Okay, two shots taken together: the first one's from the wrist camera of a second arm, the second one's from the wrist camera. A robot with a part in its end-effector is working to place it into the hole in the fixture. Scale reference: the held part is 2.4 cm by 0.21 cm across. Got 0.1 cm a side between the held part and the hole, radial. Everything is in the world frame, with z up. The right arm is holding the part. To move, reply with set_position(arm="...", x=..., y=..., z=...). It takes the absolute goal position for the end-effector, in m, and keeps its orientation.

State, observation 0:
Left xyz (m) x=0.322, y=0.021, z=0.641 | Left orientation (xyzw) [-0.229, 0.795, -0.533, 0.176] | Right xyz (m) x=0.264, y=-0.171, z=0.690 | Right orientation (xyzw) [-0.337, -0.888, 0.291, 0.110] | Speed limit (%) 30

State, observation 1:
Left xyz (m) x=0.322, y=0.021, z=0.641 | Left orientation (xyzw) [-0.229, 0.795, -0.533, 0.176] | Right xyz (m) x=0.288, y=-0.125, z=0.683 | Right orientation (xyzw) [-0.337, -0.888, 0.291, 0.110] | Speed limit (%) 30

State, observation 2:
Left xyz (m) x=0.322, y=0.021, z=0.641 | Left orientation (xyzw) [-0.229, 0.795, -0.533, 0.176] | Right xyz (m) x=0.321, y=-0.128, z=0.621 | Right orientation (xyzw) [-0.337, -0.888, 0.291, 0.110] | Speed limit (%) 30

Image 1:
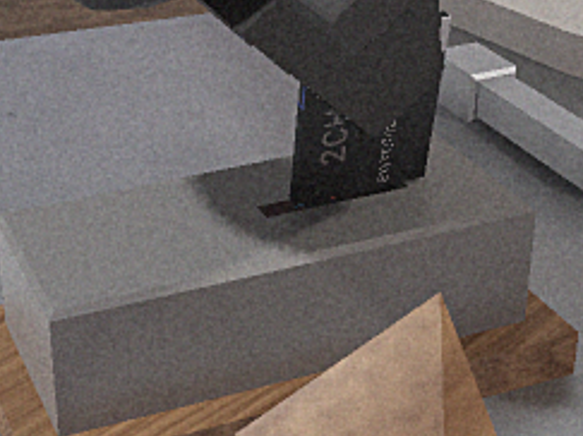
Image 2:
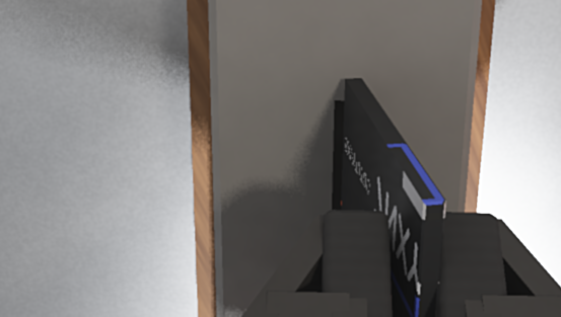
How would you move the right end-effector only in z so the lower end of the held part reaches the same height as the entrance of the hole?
set_position(arm="right", x=0.321, y=-0.128, z=0.620)
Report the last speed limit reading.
30%
